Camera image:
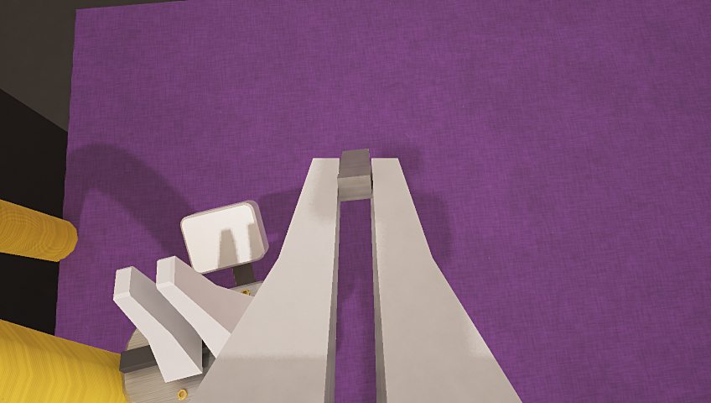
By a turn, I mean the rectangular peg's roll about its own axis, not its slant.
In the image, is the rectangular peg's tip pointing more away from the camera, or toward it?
away
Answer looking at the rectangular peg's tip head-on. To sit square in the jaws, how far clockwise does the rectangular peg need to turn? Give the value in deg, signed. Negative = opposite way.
-6
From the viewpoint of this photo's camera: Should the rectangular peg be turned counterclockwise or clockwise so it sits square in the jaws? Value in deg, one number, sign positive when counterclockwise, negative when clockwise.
-6
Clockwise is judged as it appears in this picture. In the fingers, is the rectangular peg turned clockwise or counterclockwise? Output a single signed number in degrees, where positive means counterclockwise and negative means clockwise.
6
